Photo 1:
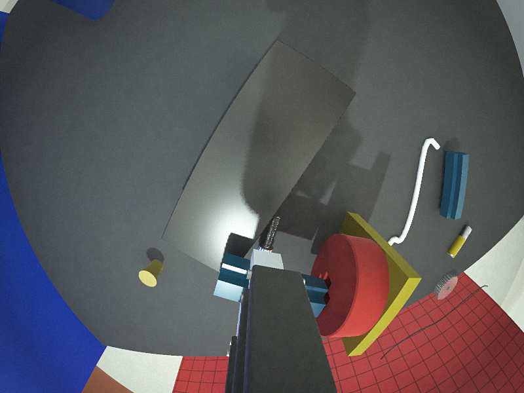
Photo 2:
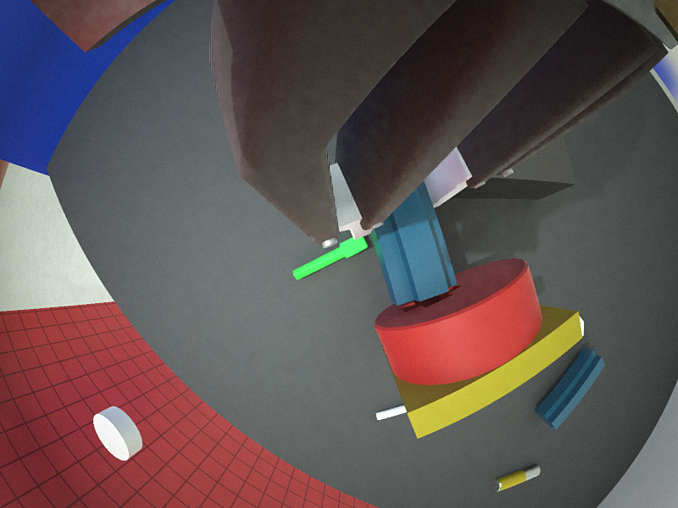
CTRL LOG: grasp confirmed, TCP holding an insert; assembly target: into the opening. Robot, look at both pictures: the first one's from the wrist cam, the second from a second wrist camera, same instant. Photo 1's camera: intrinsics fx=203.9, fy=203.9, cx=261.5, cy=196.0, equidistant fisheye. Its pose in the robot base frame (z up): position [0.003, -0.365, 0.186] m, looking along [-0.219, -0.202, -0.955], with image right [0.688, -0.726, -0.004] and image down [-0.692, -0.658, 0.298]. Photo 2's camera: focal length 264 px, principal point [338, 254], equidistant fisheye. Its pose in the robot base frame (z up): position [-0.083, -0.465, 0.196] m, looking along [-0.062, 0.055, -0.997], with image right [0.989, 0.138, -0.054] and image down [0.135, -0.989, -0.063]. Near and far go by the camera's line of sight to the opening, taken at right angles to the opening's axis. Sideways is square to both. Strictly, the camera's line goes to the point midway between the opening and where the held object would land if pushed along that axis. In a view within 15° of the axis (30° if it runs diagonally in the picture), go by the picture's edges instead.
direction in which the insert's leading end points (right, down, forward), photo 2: [0.28, 0.96, -0.08]
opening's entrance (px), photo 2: [430, 297]
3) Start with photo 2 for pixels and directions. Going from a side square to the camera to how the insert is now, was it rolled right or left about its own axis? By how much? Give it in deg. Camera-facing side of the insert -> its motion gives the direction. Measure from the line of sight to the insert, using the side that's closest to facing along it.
16° right
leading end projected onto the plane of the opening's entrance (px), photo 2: [426, 301]
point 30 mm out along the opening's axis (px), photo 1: [284, 287]
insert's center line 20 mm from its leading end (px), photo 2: [411, 251]
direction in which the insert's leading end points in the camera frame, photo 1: [0.95, 0.31, 0.09]
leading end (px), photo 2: [423, 294]
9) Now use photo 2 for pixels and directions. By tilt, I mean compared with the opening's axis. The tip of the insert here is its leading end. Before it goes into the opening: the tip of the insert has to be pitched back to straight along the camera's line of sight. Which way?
Away from the lens
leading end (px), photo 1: [316, 298]
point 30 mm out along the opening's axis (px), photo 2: [406, 238]
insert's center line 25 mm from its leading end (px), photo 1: [286, 292]
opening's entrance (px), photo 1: [321, 291]
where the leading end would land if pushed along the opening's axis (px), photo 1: [321, 298]
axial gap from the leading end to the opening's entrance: 3.7 mm
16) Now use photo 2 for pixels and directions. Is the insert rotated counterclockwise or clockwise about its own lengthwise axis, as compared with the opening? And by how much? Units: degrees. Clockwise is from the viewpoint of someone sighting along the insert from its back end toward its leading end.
3° counterclockwise
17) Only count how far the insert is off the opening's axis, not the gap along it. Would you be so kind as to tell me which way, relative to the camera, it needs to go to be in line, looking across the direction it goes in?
Away from the camera
